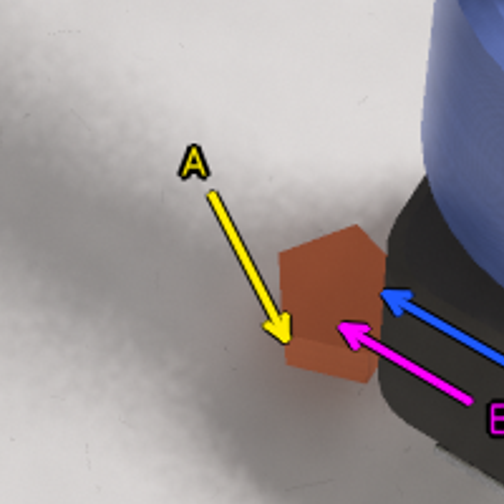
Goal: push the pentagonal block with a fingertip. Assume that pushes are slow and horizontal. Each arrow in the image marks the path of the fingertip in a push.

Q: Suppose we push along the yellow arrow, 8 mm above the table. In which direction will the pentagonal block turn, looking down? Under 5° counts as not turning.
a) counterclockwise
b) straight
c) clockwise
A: a

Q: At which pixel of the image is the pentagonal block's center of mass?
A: (339, 305)

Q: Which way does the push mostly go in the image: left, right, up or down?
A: down

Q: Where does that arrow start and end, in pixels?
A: From (212, 194) to (285, 338)
